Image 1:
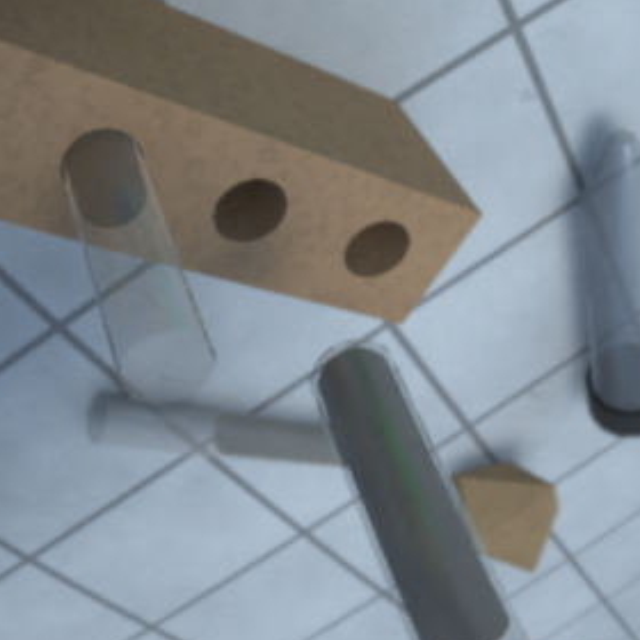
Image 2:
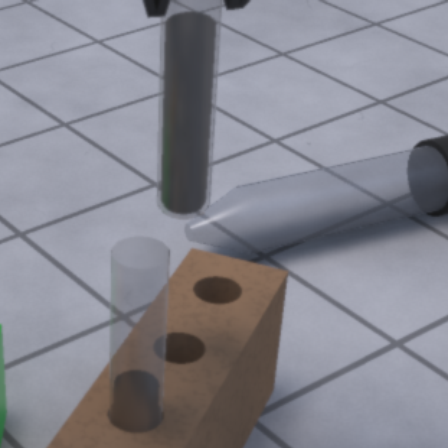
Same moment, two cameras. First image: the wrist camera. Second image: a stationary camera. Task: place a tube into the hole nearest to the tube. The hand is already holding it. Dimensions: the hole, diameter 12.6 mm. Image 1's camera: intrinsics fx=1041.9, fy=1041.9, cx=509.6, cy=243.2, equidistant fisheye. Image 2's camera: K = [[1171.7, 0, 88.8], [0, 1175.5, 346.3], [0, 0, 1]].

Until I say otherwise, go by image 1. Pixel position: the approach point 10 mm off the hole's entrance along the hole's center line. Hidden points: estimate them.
(269, 249)
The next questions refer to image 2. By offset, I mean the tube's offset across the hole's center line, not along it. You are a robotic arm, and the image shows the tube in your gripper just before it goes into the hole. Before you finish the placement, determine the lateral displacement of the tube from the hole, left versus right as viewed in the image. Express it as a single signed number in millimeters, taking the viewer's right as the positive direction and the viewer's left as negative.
-1.0 mm
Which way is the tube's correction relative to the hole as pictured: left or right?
Right
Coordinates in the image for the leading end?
(183, 205)
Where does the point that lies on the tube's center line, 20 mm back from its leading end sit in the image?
(186, 127)
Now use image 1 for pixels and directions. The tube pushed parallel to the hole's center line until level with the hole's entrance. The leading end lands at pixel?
(265, 205)
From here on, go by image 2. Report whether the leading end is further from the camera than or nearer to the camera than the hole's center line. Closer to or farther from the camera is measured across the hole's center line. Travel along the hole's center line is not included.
Further
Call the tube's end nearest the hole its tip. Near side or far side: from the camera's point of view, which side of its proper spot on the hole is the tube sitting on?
Far side
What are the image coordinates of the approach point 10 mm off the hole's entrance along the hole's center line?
(181, 314)
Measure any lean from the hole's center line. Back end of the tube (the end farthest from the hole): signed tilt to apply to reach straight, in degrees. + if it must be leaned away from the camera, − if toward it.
5.2°
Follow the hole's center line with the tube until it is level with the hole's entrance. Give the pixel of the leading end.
(175, 341)
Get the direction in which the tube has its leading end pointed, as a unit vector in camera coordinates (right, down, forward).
[0.02, 0.74, 0.68]
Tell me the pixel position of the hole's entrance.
(179, 347)
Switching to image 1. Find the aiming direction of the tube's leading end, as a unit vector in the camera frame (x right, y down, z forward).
[-0.39, -0.60, 0.70]
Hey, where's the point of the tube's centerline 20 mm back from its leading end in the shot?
(397, 478)
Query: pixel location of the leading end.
(350, 368)
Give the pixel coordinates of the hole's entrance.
(250, 211)
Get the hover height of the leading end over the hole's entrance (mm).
38.0
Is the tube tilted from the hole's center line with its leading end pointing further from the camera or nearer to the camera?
Further
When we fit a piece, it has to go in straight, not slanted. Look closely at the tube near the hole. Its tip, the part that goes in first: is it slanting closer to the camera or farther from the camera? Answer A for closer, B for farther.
B
